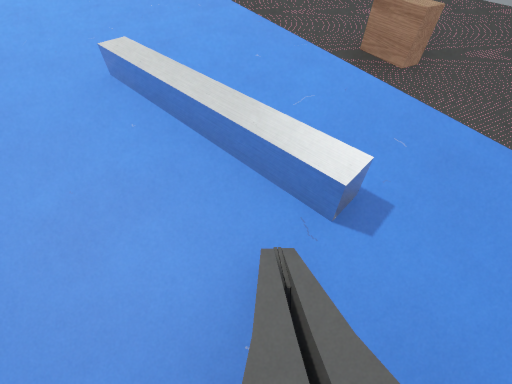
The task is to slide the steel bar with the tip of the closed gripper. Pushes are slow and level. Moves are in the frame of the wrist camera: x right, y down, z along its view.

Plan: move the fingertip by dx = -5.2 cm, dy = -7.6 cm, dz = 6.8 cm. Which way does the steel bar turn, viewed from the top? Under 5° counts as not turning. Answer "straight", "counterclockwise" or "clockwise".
straight

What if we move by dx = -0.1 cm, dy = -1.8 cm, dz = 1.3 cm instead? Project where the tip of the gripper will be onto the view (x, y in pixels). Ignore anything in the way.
(272, 210)

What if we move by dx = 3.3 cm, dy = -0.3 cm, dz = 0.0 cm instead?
(360, 251)

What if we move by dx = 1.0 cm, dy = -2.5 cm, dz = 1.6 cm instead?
(295, 194)
